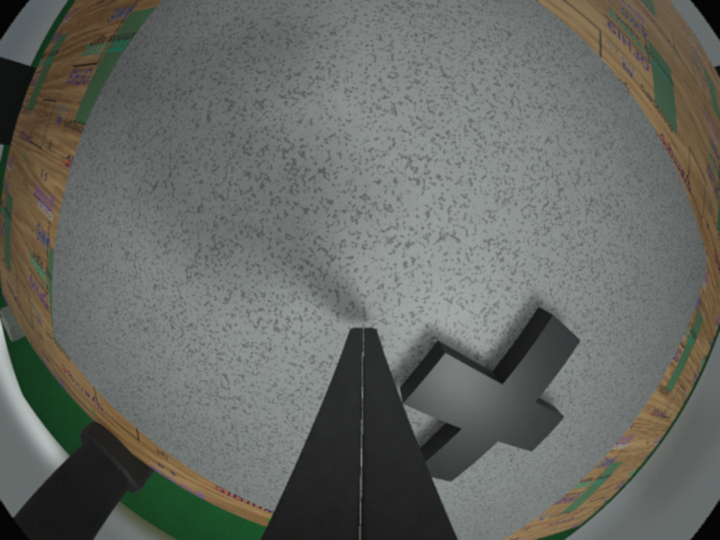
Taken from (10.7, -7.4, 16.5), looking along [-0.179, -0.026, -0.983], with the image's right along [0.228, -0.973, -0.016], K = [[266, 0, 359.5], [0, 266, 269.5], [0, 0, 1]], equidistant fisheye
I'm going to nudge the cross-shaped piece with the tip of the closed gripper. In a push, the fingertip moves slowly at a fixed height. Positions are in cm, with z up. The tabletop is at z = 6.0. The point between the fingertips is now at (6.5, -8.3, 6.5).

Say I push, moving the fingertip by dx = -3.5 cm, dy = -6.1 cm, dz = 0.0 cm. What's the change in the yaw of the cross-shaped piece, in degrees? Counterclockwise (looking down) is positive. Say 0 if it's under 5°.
12
